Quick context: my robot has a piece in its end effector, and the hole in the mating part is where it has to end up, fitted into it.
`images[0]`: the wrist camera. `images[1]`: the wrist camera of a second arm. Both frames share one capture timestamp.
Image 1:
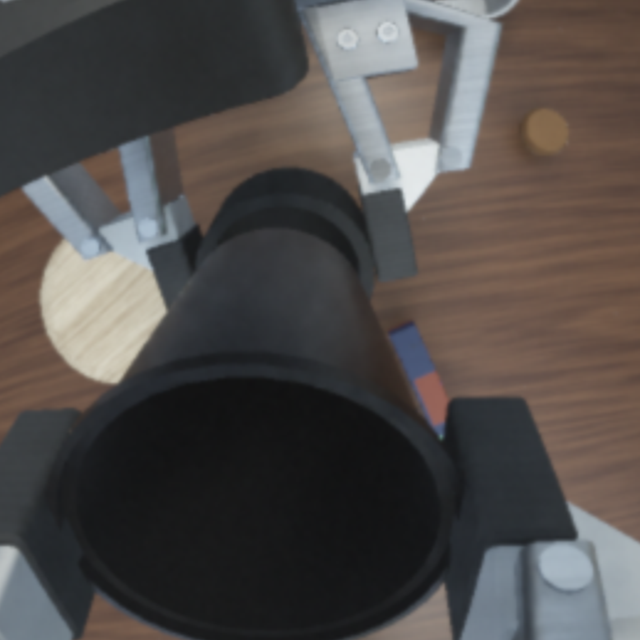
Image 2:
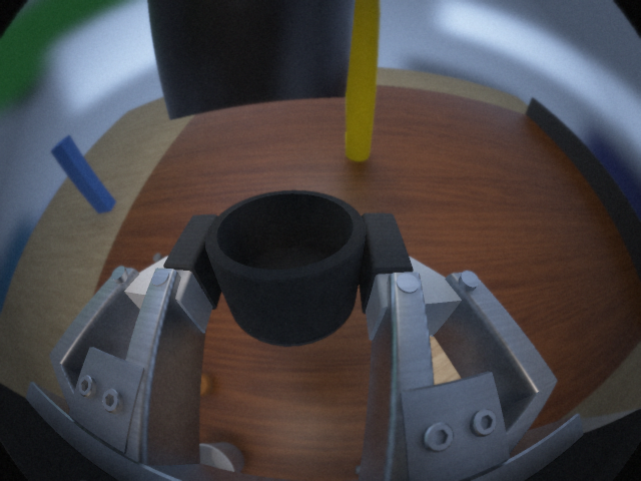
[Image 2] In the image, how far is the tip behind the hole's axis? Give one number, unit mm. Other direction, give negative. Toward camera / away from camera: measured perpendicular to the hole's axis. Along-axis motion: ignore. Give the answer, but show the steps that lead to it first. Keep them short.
Image 2: tip at [257, 101], hole at [284, 222]
Image 1: tip at [276, 312], hole at [283, 278]
Let g be the gap along the axis, d the offset away from image 2's camera, and s the offset to the right in image 2
s ≈ -3.4 mm
In image 2 it looks 22.3 mm out along the axis: 0.86 g + 0.52 d + 0.02 s = 22.3
In image 1 it looks -0.4 mm across the axis (right is positive): 0.58 d - 0.81 s = -0.4
Solving: g = 29.3 mm, d = -5.4 mm
Answer: -5.4
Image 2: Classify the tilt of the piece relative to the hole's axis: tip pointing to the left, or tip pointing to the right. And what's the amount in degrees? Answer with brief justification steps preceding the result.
Tip at [257, 101]
10 mm back along its center line: [253, 49]
If it were straight, that would be at [254, 49]
The difference has a component of 1.3 px to the left
At about 5.76 px/mm, that's 1.3 / 5.76 = 0.2 mm
Its tail end leans asin(0.2 / 10) = 1° that way, so its tip points to the right
Answer: Right, 1°
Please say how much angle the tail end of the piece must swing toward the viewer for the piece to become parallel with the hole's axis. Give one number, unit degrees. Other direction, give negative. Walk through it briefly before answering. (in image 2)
If it were straight, the piece would be seen about 89° from end-on
It's seen about 89° from end-on
Its tail end leans 89 - 89 = 0°
Answer: 0
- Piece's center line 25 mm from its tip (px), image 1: [268, 393]
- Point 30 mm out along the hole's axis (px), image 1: [273, 345]
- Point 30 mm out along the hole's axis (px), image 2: [274, 96]
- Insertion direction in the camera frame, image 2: [0.00, 0.81, 0.59]
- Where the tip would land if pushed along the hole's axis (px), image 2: [271, 236]
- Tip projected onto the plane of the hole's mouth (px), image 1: [286, 252]
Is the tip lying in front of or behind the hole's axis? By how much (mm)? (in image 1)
In front, 6.5 mm
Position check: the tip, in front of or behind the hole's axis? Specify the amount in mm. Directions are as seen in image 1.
In front, 6.5 mm
